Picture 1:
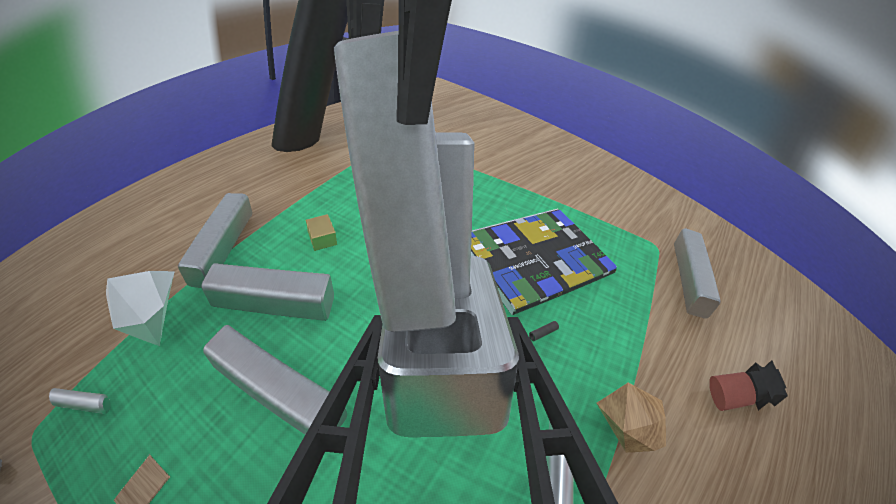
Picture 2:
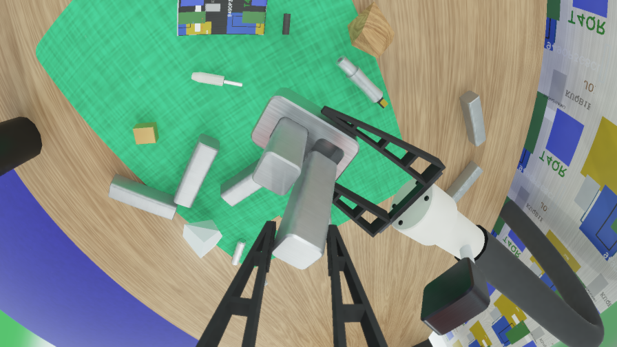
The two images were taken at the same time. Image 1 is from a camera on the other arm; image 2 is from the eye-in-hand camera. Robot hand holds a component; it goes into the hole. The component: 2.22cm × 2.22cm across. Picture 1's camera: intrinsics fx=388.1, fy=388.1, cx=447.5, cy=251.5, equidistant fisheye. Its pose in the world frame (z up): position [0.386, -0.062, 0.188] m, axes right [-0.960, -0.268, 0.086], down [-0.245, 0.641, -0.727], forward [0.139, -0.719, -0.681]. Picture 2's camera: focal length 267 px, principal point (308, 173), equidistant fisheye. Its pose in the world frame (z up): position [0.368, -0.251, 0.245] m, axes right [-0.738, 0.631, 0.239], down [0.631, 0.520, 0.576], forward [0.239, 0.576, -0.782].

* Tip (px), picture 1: (420, 312)
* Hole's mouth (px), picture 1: (442, 329)
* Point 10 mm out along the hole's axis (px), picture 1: (442, 304)
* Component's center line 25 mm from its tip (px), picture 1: (408, 239)
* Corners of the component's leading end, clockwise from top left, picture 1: (393, 300), (451, 294), (452, 327), (385, 333)
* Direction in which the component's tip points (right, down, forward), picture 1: [0.11, 0.92, 0.38]
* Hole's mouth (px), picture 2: (324, 156)
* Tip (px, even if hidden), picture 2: (318, 166)
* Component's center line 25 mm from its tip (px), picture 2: (313, 187)
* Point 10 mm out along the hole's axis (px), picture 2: (324, 162)
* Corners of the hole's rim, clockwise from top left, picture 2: (319, 137), (345, 152), (329, 174), (303, 160)
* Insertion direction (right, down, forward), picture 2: [0.06, -0.50, 0.86]
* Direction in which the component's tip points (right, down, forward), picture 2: [0.16, -0.55, 0.82]
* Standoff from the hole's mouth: 6.4 mm
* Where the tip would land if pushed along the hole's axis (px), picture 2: (318, 162)
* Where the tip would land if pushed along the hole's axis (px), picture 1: (421, 328)
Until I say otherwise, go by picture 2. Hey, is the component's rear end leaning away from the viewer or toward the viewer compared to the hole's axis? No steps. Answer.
Away
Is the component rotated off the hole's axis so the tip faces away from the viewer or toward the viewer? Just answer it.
Toward
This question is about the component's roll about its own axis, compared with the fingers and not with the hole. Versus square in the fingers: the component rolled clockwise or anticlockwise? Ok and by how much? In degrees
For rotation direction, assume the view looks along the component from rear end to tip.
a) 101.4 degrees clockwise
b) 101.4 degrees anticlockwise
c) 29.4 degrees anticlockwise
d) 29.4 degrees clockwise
d
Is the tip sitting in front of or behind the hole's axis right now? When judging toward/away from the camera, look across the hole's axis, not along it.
Behind
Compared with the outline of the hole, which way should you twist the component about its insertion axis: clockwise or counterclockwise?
Twist it counterclockwise.
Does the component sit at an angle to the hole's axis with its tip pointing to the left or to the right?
Right
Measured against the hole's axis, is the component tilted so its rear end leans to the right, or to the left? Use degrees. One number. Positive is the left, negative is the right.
5.9
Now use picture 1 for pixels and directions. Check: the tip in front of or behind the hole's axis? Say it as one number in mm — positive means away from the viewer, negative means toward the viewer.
0.8
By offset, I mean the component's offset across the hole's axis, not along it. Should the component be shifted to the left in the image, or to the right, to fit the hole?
It should be shifted to the right.
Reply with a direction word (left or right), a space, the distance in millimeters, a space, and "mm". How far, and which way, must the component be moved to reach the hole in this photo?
right 7.0 mm
